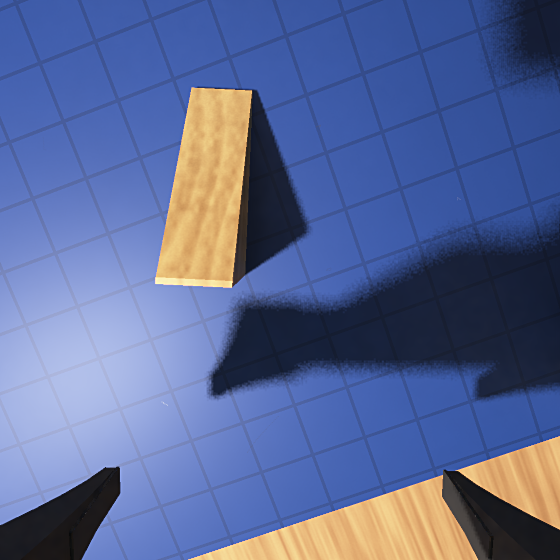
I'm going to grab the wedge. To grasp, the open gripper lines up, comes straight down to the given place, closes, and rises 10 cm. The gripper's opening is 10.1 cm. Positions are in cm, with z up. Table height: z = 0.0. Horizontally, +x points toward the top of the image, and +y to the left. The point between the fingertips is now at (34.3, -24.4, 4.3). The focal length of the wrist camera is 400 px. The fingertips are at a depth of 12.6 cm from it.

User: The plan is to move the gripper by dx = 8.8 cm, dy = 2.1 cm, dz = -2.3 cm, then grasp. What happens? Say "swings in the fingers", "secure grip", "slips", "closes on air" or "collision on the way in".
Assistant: secure grip

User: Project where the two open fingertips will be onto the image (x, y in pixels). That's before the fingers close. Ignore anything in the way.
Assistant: (77, 202) and (365, 203)

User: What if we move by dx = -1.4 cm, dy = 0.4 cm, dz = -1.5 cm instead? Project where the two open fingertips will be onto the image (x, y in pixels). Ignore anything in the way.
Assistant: (127, 491) and (411, 494)

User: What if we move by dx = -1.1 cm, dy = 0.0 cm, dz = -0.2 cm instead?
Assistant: (124, 507) and (437, 511)
